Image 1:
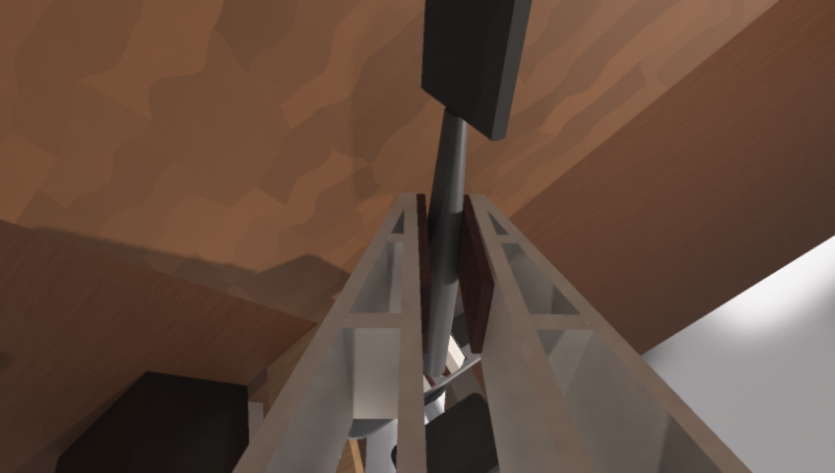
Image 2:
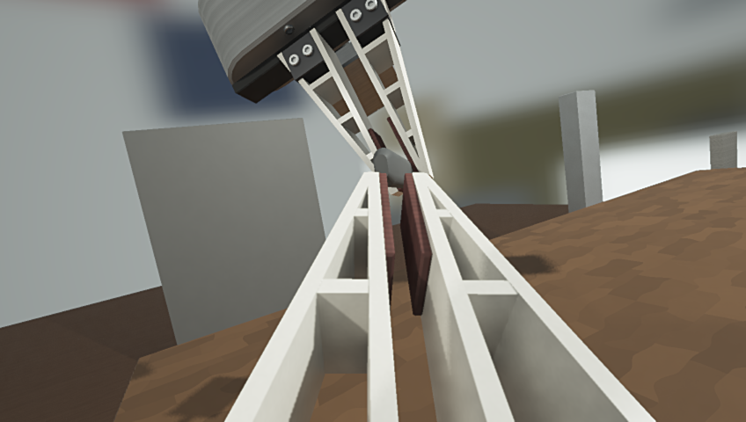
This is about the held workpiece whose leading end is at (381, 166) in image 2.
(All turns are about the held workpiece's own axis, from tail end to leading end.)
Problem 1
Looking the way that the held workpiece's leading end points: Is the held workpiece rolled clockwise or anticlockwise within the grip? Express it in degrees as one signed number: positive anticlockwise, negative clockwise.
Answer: 20

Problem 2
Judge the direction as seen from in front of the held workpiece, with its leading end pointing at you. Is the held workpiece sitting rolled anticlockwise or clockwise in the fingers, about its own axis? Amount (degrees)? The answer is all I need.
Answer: 20° clockwise

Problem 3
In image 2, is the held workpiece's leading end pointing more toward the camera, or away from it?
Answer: Toward

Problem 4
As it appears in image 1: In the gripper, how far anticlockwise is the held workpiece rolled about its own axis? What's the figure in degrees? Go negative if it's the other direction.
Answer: 20

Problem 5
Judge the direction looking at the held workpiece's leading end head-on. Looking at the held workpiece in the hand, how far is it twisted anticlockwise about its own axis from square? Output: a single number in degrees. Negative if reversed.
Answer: -20

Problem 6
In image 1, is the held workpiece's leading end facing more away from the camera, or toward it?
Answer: Away
